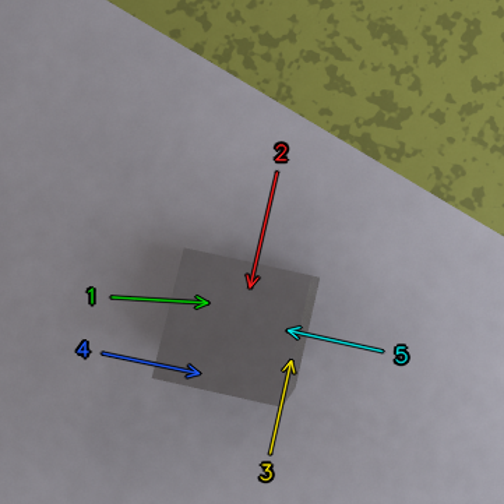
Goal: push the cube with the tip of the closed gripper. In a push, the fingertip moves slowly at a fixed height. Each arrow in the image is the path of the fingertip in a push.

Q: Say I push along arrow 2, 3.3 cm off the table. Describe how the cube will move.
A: It slides along with almost no turn.
